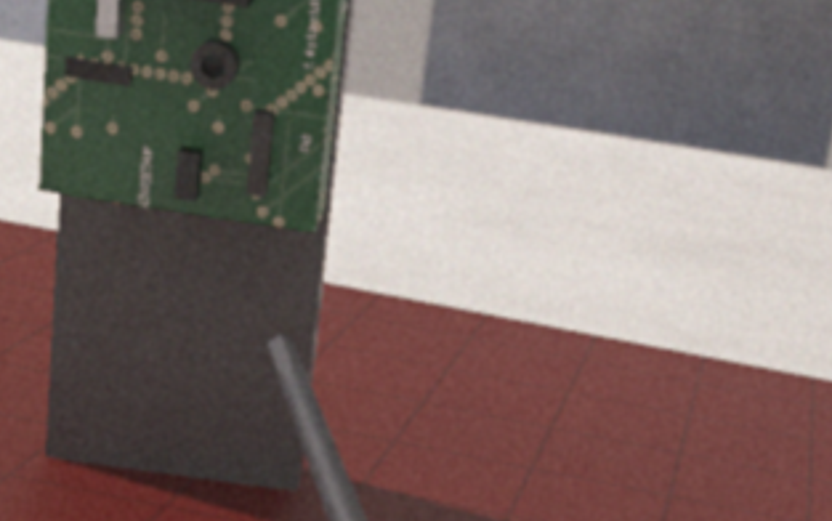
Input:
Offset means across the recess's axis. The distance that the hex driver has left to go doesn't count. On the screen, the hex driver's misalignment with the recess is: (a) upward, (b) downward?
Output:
(b) downward
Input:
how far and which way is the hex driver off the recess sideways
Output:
12 mm right
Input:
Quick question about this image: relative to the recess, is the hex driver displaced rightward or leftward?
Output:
It's displaced rightward.
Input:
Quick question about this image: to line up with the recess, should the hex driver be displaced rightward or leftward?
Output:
It should be displaced leftward.
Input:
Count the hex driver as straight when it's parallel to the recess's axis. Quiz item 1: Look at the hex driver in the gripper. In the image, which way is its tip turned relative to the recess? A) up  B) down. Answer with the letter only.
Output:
A
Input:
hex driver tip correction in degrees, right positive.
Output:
13
